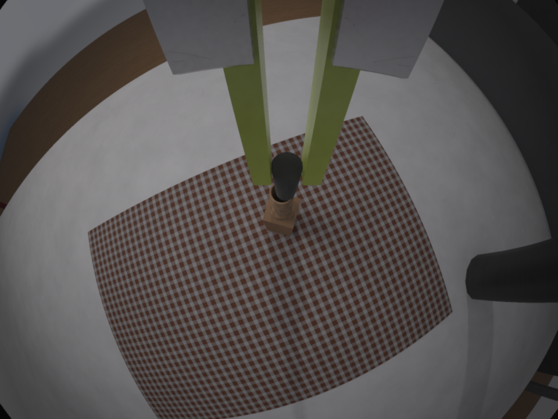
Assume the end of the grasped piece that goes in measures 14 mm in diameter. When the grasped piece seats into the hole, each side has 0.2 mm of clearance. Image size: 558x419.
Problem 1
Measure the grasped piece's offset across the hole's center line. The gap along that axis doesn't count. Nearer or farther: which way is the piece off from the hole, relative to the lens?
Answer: Nearer

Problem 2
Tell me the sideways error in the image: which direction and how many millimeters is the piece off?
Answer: Right, 2.4 mm

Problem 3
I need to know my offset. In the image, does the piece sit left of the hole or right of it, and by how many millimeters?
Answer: Right of it, 2.4 mm

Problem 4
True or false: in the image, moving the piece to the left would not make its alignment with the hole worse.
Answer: True
